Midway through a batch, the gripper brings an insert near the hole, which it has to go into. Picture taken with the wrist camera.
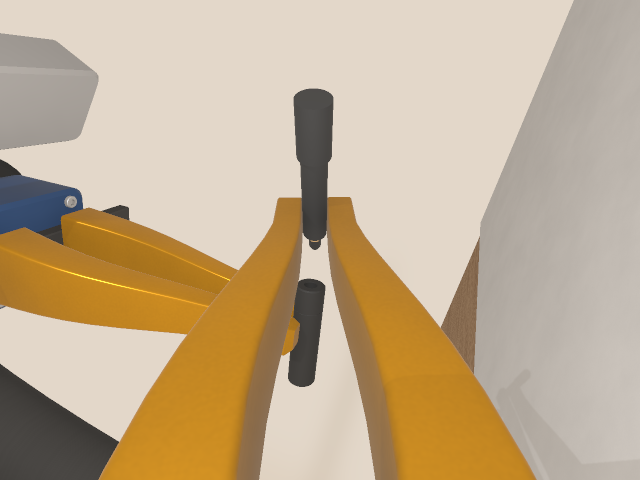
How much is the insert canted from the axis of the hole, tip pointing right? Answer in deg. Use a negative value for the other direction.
+4.1

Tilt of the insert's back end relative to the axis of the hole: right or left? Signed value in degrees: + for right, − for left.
-4.1

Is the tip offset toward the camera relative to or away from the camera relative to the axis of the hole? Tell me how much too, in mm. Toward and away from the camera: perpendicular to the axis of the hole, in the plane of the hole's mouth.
Away, 5 mm

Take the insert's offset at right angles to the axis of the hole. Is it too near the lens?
No

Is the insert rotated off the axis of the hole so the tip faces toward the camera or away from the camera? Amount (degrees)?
Away, 28.3°

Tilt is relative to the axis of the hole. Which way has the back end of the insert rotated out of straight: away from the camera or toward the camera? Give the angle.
Toward the camera, 28.3°

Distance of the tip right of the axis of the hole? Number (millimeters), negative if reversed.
0

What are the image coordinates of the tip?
[314, 247]

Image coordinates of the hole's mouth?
[311, 284]

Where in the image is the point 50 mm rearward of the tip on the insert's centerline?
[313, 102]

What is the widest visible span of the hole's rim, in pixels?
13 px

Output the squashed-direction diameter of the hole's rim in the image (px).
6 px

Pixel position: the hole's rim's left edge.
[304, 284]

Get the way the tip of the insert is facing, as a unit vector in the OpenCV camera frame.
[0.00, 0.65, 0.76]

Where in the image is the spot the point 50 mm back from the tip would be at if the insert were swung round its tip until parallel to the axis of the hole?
[332, 76]

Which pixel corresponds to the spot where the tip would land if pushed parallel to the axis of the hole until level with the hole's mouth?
[311, 278]
